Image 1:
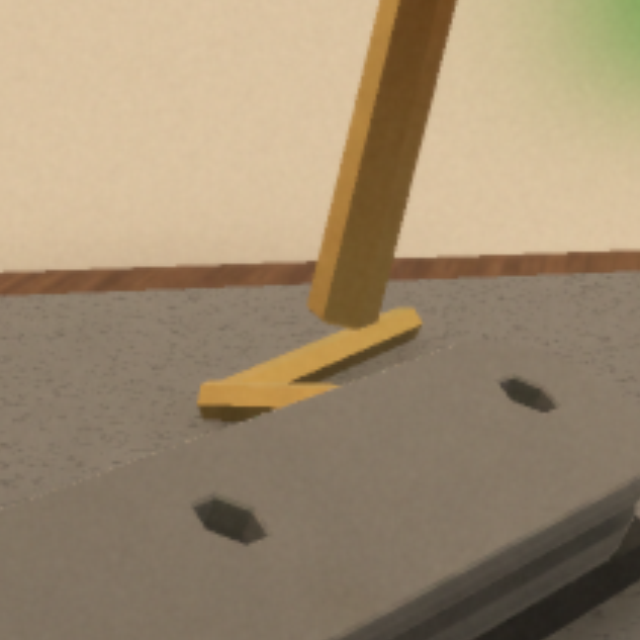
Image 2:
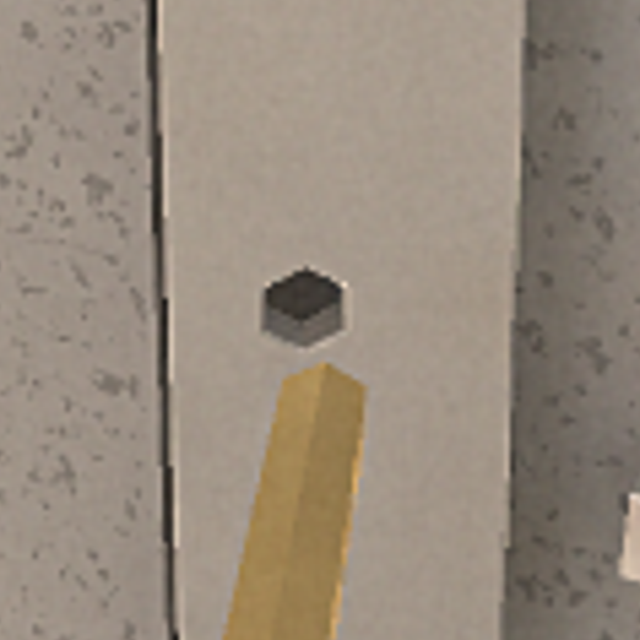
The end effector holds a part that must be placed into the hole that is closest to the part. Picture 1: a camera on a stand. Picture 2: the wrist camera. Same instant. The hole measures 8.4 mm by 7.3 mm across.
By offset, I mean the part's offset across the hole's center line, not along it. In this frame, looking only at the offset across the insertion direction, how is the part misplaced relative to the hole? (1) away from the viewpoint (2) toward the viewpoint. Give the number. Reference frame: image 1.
1
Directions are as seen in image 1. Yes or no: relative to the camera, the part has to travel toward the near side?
Yes
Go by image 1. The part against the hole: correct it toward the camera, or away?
toward the camera
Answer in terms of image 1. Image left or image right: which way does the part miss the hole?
Image right
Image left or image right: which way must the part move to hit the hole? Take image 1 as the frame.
Image left
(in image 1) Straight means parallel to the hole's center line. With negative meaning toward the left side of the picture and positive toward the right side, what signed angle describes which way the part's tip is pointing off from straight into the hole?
+10°
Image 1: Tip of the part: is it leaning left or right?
Right.
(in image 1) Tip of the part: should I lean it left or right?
Left.
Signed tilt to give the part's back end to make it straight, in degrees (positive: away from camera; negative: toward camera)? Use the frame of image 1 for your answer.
-5°
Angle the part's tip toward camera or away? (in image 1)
away
